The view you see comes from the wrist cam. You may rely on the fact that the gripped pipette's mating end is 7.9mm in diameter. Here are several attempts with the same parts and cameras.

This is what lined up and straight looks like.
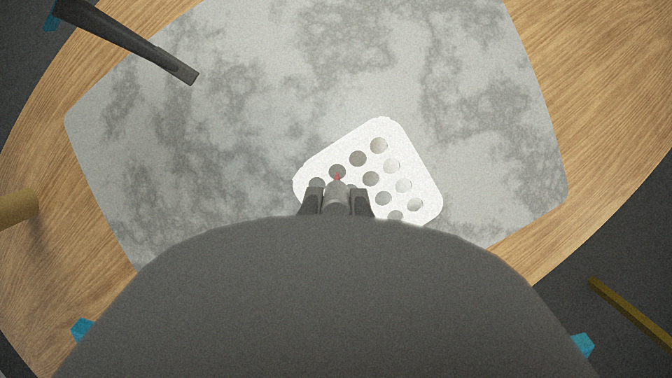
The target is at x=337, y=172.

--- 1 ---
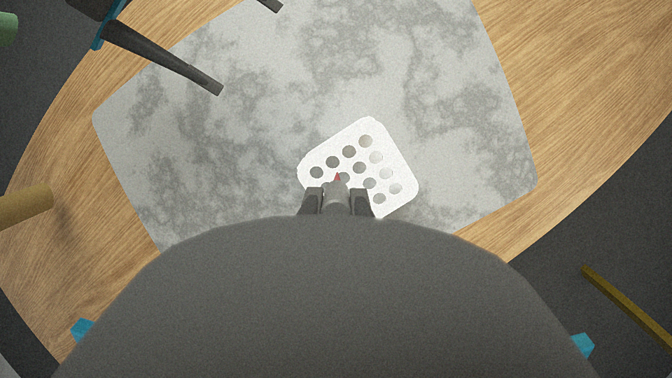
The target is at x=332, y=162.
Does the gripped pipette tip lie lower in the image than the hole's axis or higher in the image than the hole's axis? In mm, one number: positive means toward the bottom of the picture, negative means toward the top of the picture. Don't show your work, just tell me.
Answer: -4
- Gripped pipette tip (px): x=337, y=173
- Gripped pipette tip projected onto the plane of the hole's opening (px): x=337, y=157

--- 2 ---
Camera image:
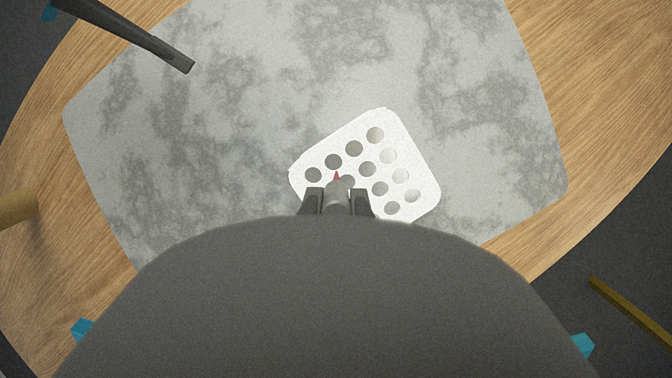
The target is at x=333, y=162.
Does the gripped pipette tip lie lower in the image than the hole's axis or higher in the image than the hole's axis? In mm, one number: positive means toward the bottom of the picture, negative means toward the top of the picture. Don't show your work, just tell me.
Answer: 6
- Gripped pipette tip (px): x=336, y=171
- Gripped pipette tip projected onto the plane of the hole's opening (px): x=336, y=171

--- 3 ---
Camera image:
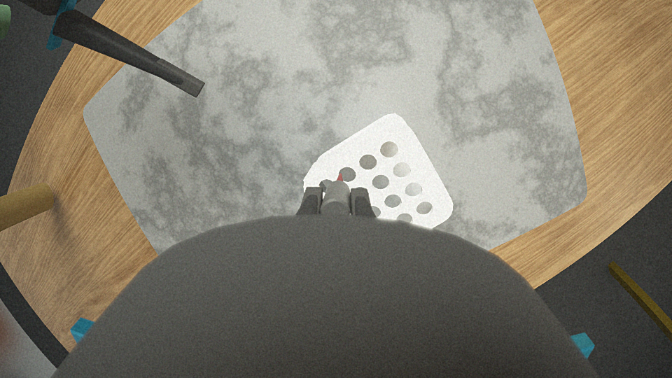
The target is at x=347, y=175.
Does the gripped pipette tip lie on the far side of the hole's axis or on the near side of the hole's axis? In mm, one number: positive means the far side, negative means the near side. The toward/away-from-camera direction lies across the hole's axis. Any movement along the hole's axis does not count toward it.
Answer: 0
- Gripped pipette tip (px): x=340, y=174
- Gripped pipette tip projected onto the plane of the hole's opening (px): x=340, y=173

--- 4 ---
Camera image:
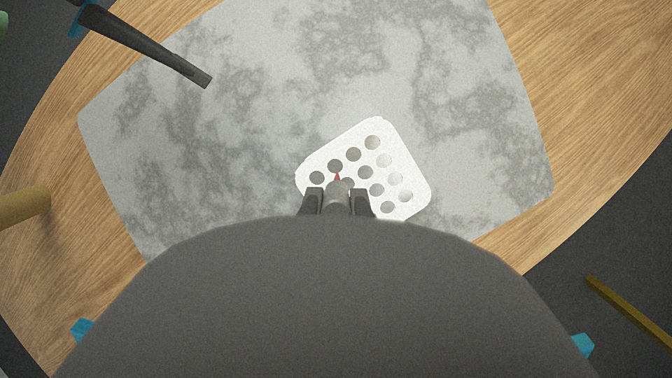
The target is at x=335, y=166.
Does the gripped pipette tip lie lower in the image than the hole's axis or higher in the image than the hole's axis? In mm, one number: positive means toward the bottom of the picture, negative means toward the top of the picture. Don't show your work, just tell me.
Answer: 0
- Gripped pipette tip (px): x=337, y=172
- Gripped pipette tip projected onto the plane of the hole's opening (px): x=337, y=166

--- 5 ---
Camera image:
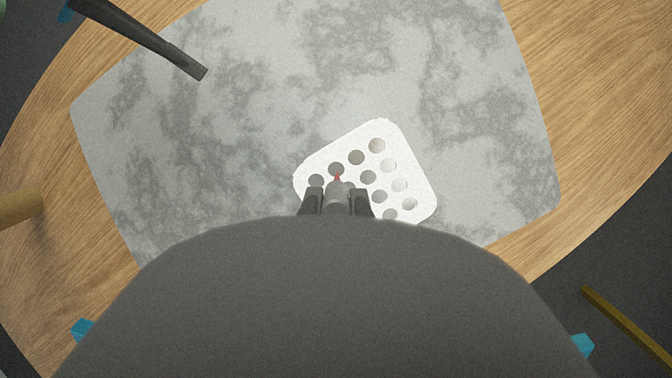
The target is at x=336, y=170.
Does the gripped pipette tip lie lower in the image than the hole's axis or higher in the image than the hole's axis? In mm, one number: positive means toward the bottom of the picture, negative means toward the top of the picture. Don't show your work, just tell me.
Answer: 0
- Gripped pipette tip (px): x=337, y=173
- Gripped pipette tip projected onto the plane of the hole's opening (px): x=337, y=170

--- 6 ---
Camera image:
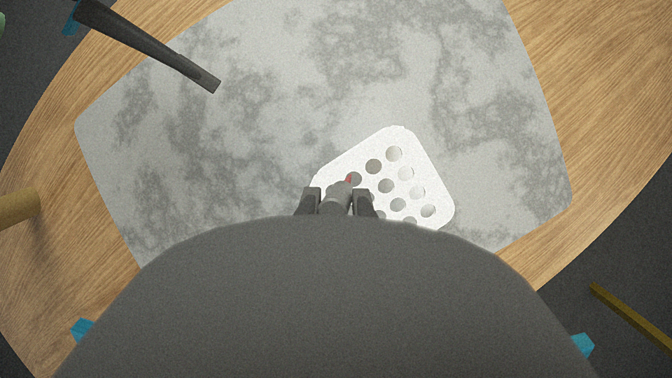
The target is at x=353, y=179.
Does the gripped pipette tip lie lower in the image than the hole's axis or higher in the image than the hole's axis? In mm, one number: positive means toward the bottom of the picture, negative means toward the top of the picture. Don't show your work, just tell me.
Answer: -5
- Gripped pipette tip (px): x=350, y=174
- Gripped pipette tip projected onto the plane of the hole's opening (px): x=350, y=173
